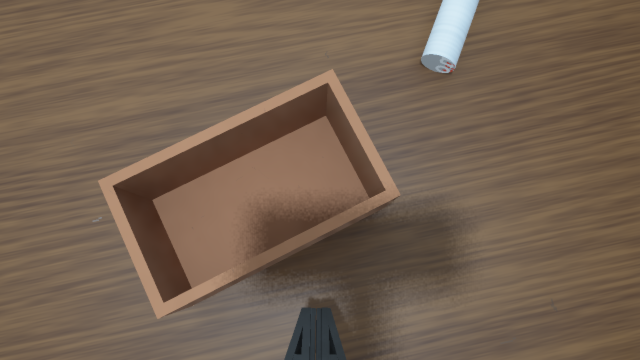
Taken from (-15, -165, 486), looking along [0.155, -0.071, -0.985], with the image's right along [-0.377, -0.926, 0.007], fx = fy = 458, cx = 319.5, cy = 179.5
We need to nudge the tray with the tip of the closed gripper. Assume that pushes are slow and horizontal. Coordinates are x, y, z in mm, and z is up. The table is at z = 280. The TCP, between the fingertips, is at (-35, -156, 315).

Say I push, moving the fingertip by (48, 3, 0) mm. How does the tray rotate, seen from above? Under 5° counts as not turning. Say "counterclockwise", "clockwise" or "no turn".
no turn

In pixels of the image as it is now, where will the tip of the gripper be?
(260, 201)

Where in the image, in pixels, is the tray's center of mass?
(258, 197)

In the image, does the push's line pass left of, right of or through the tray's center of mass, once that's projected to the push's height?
Through it
